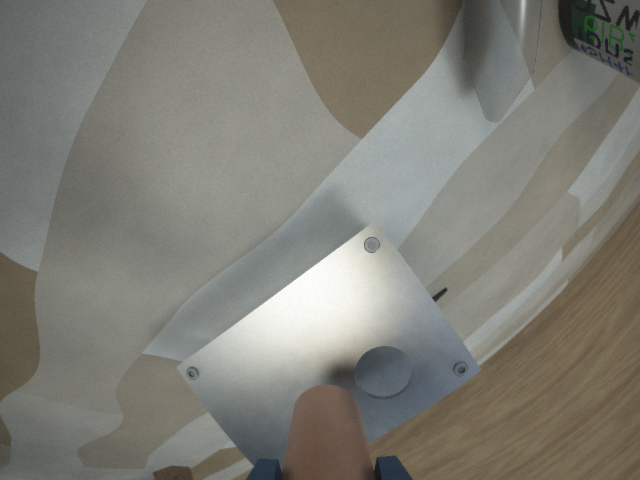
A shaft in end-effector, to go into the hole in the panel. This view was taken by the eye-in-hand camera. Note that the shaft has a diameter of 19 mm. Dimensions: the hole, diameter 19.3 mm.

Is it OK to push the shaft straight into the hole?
Not yet. Swing the shaft's back end 8° to the left, pivoting on its tip. Shift the shaft 16.0 mm to the right and 7.2 mm toward the viewer. Then push it straight in.
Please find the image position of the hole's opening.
(384, 373)
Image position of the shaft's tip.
(326, 414)
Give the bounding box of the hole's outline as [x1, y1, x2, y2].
[354, 346, 413, 399]
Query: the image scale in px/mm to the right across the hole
3.0
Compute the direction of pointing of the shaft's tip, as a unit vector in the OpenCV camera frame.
[0.01, 0.02, 1.00]
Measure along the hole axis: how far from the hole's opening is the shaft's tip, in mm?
18.7 mm
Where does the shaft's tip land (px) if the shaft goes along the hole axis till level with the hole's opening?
(333, 388)
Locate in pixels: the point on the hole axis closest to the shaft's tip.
(386, 397)
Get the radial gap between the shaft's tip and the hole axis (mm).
17.5 mm
